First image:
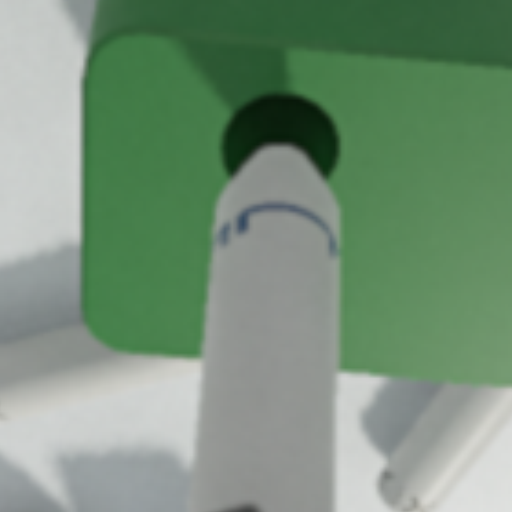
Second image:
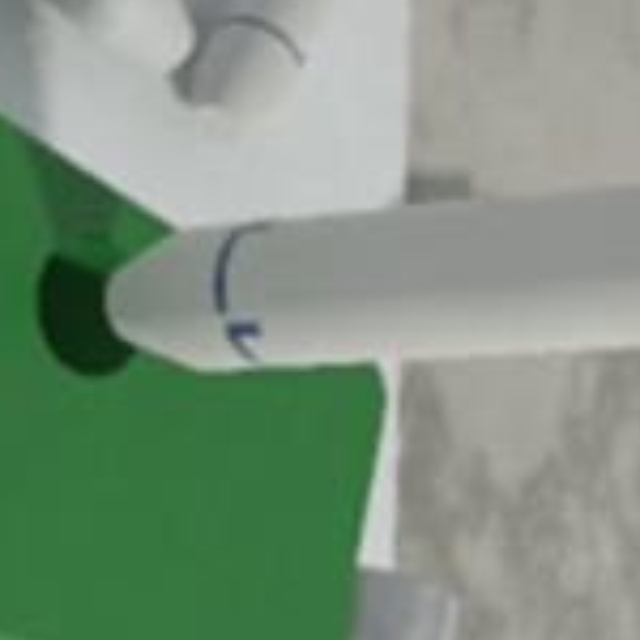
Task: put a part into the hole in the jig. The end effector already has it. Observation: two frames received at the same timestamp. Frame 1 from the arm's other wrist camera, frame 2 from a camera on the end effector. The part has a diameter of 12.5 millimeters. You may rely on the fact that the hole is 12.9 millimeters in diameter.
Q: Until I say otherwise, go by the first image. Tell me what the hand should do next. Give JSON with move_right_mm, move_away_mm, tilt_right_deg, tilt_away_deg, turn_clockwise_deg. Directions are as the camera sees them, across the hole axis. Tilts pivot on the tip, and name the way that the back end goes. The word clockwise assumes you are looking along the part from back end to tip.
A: {"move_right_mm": 0.0, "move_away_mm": 0.0, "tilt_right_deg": 1, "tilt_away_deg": 0, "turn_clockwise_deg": 0}
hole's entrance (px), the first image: (280, 149)
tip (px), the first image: (278, 175)
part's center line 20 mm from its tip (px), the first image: (272, 297)
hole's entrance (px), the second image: (93, 306)
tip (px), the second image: (136, 302)
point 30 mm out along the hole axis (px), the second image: (377, 284)
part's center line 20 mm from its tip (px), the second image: (324, 288)
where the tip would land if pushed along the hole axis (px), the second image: (93, 306)
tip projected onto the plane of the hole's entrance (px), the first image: (279, 149)
